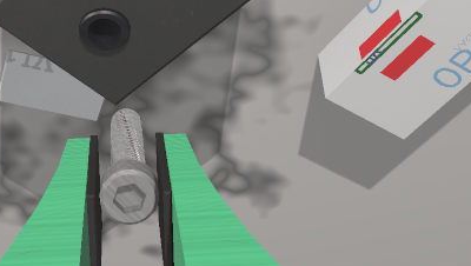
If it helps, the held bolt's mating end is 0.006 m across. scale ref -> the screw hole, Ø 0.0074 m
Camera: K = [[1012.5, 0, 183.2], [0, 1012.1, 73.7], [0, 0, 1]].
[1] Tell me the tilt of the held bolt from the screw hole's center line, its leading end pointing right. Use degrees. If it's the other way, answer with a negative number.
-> -1
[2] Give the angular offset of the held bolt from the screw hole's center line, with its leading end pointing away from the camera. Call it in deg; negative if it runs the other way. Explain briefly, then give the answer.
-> If it were straight, the held bolt would be seen about 44° from end-on
It's seen about 18° from end-on
Its tail end leans 44 - 18 = 26° toward the camera, so its leading end points away from the camera
Answer: 26
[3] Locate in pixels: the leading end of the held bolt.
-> (126, 122)
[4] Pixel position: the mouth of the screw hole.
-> (104, 32)
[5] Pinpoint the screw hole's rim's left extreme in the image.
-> (87, 31)
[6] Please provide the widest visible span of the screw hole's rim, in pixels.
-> 35 px
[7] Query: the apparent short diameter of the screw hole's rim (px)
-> 27 px
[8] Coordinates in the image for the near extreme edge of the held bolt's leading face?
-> (127, 108)
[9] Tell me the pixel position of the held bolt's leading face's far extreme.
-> (125, 136)
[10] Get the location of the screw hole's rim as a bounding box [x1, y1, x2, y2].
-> [87, 18, 121, 45]
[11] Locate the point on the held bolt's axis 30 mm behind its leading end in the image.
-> (128, 180)
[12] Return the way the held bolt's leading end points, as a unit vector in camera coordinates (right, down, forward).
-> [-0.07, -0.27, 0.96]
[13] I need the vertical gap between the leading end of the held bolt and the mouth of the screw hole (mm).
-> 27.5 mm
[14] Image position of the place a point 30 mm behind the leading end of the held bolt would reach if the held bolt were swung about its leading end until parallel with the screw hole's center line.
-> (120, 246)
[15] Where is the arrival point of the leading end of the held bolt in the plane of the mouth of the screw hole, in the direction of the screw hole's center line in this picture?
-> (130, 32)
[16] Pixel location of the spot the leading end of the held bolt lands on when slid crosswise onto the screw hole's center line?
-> (97, 122)
